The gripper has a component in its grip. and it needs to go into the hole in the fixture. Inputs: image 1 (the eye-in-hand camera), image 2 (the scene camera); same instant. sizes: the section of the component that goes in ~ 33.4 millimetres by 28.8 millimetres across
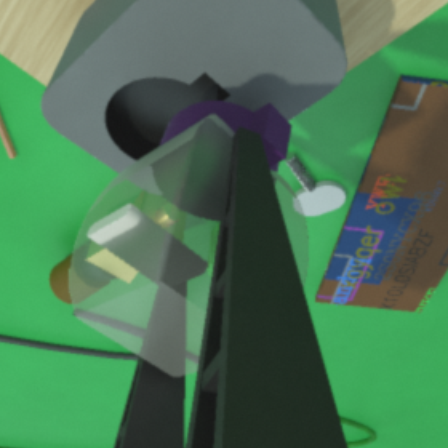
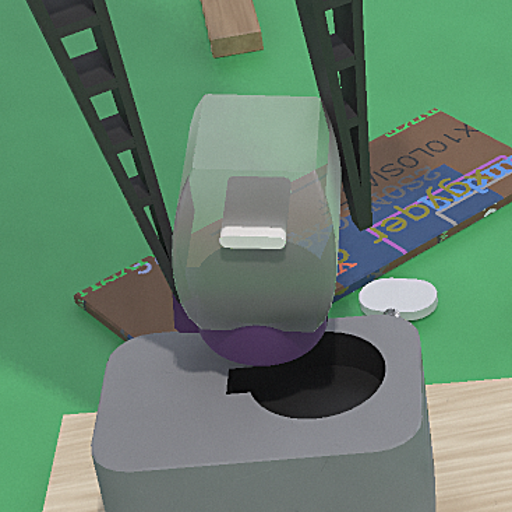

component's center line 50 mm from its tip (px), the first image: x=170, y=324
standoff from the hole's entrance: 7.0 mm
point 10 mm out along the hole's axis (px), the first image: x=158, y=152
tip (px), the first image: x=223, y=144
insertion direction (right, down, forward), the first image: [0.03, -0.70, 0.72]
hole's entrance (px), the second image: x=317, y=374
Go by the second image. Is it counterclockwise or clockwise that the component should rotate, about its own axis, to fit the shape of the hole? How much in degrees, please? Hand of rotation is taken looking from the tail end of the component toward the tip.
counterclockwise, 1°
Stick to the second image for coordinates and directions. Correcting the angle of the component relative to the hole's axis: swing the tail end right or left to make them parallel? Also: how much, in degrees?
left, 6°
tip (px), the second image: x=262, y=323
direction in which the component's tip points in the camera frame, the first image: [0.17, -0.71, 0.69]
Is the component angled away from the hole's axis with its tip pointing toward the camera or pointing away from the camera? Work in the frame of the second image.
away
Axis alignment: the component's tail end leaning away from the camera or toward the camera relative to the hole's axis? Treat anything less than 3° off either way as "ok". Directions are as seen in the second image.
toward
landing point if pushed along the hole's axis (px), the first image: x=225, y=126
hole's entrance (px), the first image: x=164, y=126
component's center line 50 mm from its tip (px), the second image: x=258, y=140
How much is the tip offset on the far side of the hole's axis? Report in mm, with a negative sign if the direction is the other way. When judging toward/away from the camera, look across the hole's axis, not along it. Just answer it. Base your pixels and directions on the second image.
12.0
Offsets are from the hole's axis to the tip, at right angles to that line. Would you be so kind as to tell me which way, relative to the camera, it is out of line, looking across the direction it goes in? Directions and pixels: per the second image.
Away from the camera
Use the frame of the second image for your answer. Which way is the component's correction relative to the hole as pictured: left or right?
Right
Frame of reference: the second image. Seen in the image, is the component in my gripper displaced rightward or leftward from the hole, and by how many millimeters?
Leftward, 10.0 mm
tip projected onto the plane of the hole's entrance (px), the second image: x=266, y=348
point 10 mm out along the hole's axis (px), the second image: x=311, y=337
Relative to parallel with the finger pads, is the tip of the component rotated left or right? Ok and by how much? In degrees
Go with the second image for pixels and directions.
left, 10°
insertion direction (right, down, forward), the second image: [0.09, 0.84, 0.54]
